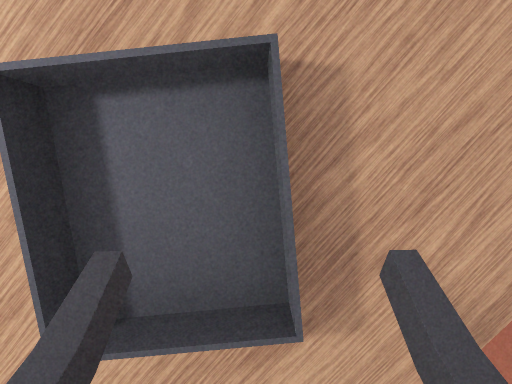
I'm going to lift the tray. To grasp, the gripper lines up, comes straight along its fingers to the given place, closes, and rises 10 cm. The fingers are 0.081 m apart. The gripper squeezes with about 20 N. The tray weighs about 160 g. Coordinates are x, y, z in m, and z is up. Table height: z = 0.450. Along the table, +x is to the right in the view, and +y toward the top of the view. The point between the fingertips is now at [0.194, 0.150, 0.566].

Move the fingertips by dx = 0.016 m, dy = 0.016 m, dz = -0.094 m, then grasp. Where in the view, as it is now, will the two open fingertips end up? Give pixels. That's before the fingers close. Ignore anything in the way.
[215, 181] and [346, 181]

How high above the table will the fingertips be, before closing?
0.022 m

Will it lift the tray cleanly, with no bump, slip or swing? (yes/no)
yes

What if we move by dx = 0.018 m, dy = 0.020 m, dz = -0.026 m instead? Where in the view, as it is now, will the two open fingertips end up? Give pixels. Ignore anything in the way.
[199, 190] and [406, 189]

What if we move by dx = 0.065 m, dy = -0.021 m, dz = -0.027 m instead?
[314, 286] and [508, 285]
